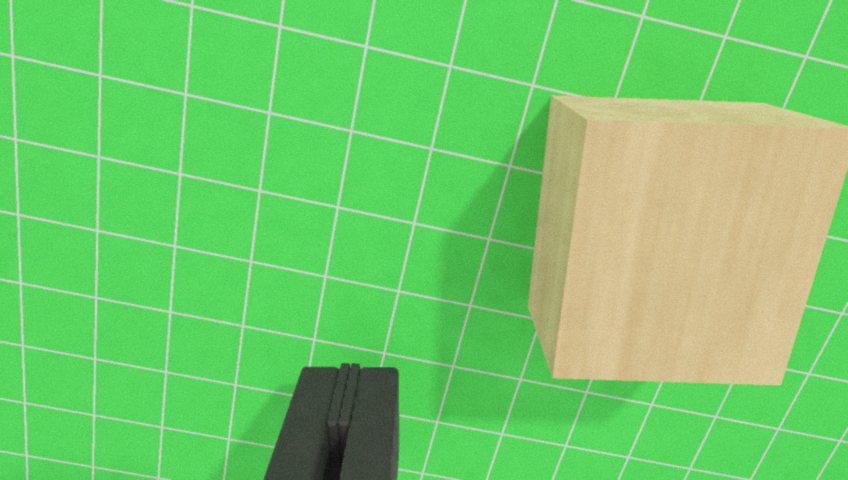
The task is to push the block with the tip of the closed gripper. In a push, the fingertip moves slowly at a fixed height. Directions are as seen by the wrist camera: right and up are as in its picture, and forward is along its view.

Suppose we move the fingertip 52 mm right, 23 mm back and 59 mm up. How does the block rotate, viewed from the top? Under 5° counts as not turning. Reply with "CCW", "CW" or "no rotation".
CW

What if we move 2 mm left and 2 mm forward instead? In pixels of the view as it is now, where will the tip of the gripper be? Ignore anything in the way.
(343, 402)

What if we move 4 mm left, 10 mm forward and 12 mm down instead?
(343, 441)
